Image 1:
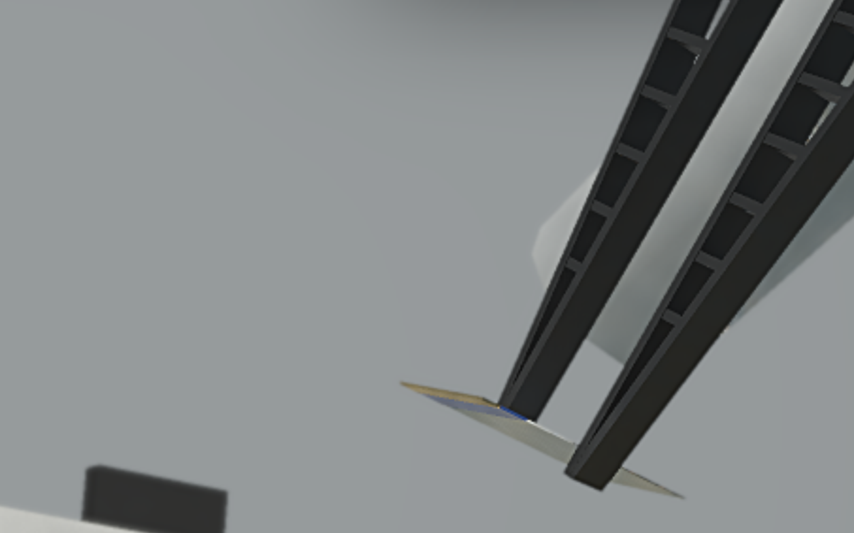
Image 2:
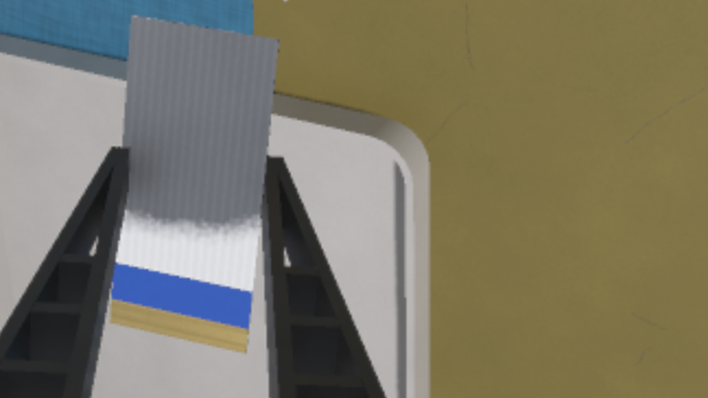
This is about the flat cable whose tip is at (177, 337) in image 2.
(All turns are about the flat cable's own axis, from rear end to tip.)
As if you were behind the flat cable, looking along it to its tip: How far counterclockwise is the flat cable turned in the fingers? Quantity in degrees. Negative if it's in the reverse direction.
-15.4

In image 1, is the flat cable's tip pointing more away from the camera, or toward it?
Toward
